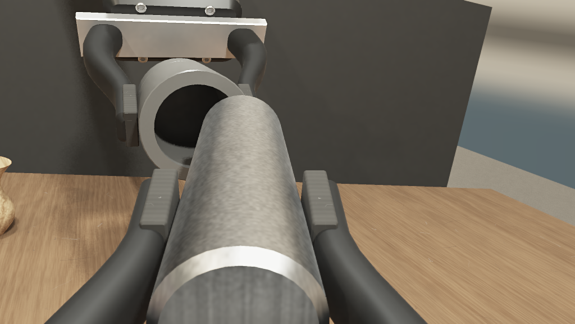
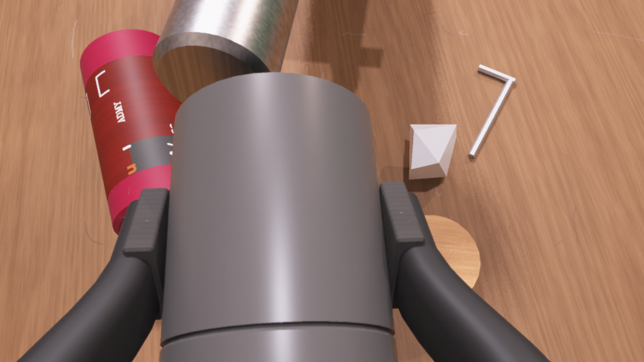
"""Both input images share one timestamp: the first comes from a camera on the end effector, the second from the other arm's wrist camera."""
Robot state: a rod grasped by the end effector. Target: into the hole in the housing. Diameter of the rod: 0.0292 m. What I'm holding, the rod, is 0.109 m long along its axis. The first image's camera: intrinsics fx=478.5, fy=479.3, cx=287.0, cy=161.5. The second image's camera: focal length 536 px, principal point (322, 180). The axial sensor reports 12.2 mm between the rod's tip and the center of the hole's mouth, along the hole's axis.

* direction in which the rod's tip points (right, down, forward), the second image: [-0.16, 0.86, -0.49]
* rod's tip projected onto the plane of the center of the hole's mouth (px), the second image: (210, 130)
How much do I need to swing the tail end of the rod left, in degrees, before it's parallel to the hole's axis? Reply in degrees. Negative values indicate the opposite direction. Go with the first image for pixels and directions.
-13
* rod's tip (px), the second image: (212, 84)
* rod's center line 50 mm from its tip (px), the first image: (241, 186)
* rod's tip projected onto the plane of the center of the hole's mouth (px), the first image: (235, 126)
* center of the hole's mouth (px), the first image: (198, 127)
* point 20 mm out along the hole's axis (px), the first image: (206, 139)
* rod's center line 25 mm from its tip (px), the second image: (237, 9)
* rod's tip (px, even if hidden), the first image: (241, 133)
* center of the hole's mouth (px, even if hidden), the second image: (274, 128)
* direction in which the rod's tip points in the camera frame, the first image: [-0.09, -0.34, 0.93]
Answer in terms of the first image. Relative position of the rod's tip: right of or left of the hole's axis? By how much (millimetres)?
right, 14.2 mm
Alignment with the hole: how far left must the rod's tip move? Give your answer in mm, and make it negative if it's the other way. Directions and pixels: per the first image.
+14.2
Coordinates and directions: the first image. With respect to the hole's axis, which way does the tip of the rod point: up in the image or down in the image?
up
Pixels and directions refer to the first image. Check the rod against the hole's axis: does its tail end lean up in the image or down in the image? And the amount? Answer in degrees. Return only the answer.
down, 4 degrees
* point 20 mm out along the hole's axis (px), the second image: (272, 56)
